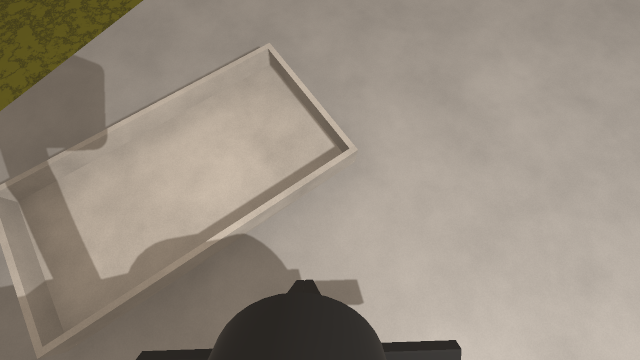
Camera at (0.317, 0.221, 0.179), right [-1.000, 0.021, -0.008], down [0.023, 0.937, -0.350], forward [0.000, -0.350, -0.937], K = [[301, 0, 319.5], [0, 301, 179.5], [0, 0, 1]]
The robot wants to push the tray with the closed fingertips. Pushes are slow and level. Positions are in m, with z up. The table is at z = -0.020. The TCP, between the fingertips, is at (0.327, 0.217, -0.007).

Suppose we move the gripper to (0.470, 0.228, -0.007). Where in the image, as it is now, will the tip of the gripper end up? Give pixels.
(53, 311)

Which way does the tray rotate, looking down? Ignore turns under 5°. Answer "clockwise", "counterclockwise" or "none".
clockwise

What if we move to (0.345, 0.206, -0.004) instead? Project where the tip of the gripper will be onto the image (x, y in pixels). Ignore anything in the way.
(272, 265)

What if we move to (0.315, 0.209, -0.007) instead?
(325, 270)
